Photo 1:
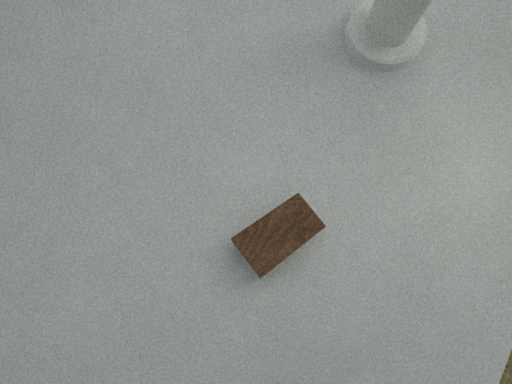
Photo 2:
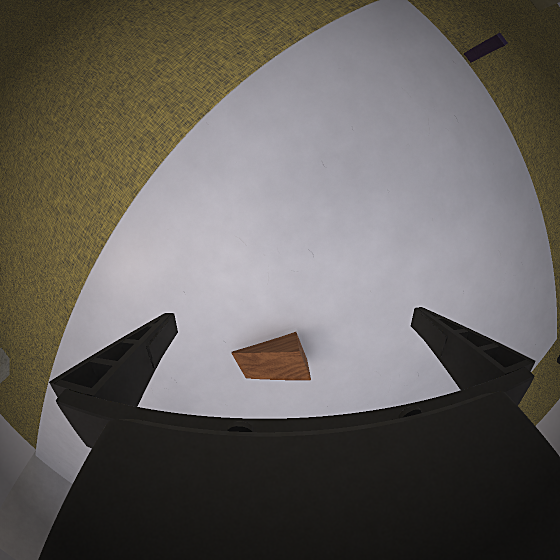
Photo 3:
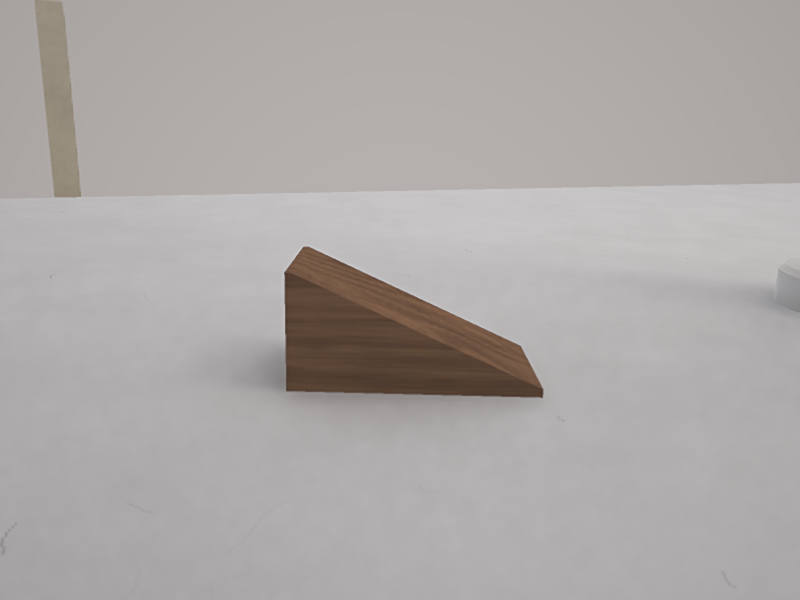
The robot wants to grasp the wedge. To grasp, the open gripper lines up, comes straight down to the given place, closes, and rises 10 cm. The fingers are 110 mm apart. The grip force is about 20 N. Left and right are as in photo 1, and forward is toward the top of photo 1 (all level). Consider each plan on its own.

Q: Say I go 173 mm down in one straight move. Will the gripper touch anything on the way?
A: Yes

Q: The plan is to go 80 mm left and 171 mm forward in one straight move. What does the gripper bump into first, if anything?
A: Nothing

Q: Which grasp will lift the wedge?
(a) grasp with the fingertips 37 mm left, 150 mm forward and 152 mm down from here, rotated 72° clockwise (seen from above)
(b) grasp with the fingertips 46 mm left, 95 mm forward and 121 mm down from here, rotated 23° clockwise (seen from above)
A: (a)

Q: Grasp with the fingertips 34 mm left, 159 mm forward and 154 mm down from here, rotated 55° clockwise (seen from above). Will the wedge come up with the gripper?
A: Yes

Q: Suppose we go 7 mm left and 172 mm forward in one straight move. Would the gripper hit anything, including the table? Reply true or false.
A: false

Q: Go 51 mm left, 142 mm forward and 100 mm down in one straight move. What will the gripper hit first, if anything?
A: Nothing
